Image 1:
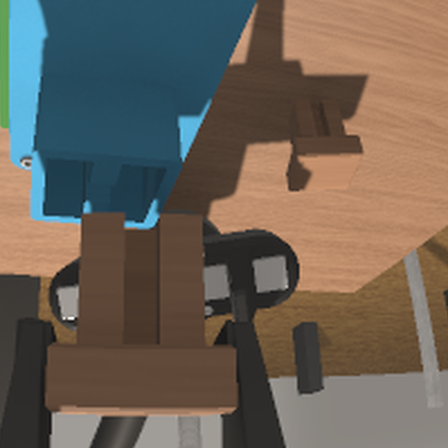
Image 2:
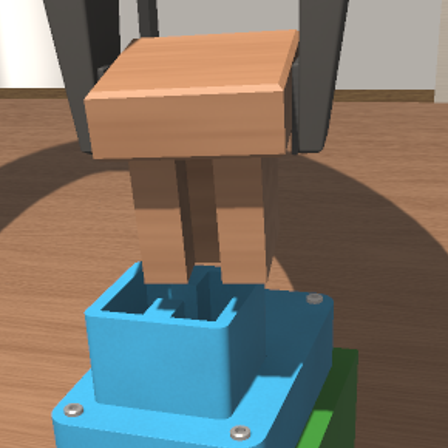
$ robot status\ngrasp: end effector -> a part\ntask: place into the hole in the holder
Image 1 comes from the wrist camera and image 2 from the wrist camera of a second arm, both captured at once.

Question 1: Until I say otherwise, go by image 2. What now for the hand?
Tilt the part's back end 2° right and 6° away from the camera, pivoting on its tip. Turn it 8° clockwise, as seen from its back end. Shift the part 9.0 mm left and 3.7 mm away from the camera. Then guide it straight in.
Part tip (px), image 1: (139,233)
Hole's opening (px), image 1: (100,193)
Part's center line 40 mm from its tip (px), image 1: (137,403)
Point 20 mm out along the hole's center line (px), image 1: (98,269)
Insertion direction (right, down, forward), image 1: [0.01, -0.90, 0.44]
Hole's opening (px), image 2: (177,291)
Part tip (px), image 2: (214,254)
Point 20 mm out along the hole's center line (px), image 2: (171,208)
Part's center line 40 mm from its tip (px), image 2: (199,71)
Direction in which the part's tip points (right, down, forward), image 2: [0.11, 0.81, 0.58]
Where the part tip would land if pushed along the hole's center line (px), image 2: (216,295)
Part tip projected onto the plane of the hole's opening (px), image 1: (138,197)
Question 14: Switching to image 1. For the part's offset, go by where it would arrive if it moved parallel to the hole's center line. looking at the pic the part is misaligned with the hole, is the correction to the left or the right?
to the left
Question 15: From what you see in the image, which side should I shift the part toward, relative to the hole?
The left
